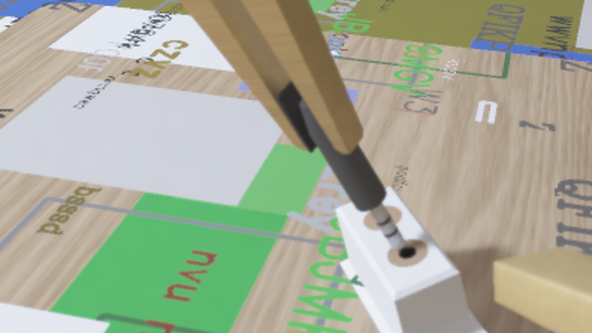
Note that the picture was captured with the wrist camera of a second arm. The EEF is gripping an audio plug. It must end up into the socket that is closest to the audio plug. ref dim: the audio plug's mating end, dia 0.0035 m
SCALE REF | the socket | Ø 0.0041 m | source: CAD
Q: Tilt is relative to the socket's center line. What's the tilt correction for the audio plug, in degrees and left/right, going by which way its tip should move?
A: 14.2° left
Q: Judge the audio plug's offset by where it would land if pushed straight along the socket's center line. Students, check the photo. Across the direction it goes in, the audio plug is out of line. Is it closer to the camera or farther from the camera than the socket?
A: Farther
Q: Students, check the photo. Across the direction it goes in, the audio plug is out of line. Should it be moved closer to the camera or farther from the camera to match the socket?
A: Closer
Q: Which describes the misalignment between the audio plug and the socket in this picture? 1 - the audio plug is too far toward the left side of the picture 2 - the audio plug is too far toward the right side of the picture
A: 1
